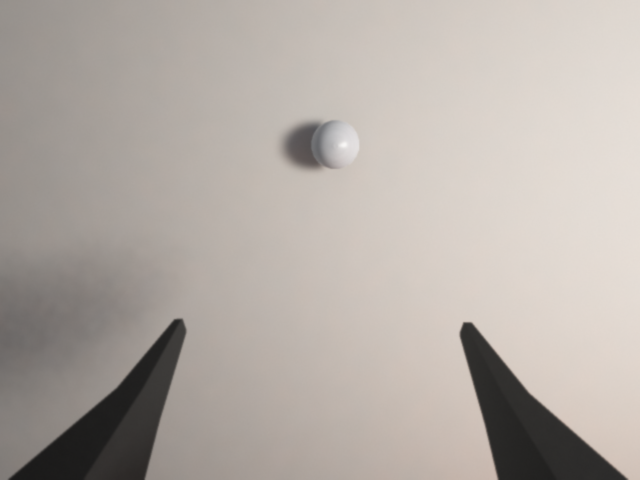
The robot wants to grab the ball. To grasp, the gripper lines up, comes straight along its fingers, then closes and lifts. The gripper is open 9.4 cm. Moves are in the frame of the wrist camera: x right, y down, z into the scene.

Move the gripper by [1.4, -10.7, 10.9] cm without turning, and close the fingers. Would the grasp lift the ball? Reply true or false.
false

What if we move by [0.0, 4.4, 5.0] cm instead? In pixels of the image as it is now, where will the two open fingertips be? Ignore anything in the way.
[224, 390] and [419, 393]

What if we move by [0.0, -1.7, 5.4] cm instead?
[226, 263] and [417, 264]

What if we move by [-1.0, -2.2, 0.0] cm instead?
[154, 258] and [430, 261]

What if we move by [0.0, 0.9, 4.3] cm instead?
[220, 321] and [424, 323]
